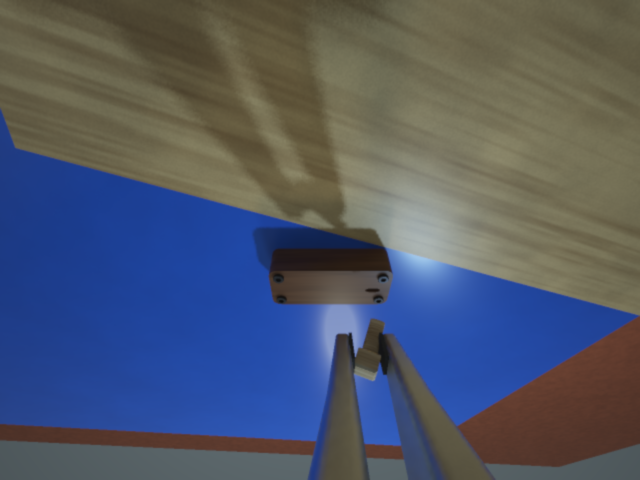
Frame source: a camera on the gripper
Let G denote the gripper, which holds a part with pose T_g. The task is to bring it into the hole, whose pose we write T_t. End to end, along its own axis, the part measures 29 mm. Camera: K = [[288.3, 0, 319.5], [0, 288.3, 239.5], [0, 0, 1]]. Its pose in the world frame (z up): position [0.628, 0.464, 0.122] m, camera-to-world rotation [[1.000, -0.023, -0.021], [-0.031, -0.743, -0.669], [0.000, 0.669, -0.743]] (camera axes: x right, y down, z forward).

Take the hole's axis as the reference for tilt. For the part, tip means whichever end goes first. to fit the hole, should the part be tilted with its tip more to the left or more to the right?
left

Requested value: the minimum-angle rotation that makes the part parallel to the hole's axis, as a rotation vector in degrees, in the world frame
[-1, 21, 0]

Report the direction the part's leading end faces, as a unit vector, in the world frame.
[0.36, 0.02, -0.93]

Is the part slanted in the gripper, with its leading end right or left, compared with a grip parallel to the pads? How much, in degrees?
right, 20.9°

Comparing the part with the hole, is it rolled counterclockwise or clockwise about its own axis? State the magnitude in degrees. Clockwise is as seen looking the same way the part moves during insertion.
Can't tell exactly from this view: somewhere between 14.0° clockwise and 14.0° counterclockwise. I'd look again from closer, or from another side.

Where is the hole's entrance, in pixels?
[372, 290]

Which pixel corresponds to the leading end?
[377, 321]

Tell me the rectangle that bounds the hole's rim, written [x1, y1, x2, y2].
[365, 288, 379, 292]

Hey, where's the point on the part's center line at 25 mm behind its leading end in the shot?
[365, 365]

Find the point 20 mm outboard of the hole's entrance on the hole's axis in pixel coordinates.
[377, 320]

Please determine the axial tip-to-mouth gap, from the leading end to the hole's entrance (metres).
0.0202 m

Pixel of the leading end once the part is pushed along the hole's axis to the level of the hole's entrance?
[372, 290]

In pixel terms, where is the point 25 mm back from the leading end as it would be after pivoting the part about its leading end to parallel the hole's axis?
[385, 368]
